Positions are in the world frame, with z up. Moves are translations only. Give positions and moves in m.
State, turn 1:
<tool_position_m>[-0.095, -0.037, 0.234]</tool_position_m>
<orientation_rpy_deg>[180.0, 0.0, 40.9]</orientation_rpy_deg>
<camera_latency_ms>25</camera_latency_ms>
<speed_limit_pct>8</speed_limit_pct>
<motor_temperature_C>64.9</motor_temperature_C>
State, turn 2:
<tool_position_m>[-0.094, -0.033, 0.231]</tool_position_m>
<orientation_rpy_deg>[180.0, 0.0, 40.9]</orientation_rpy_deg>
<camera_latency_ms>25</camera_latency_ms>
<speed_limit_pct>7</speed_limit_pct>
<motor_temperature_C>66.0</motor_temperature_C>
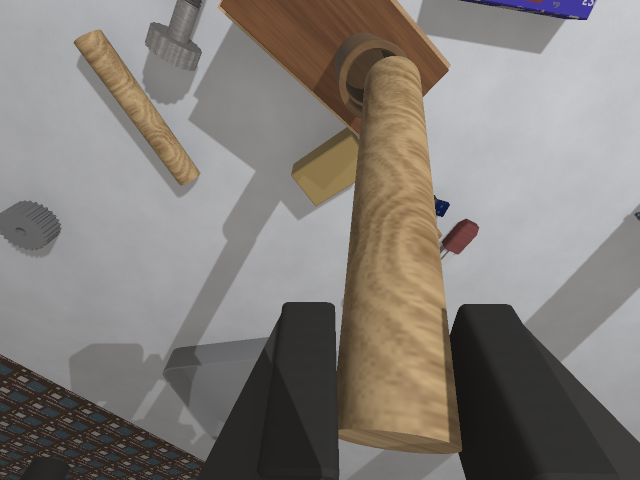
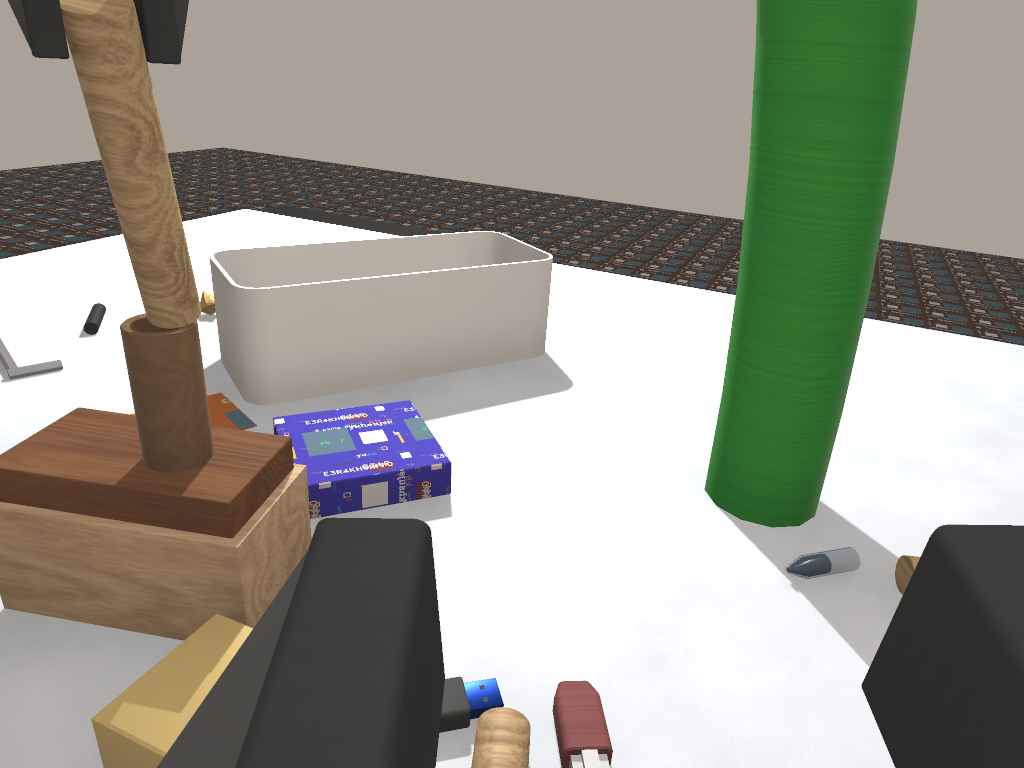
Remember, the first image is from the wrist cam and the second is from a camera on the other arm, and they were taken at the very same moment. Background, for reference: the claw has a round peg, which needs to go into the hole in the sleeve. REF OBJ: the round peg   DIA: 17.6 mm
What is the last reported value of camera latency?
25 ms
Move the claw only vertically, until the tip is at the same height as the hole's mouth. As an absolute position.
[-0.094, -0.033, 0.228]
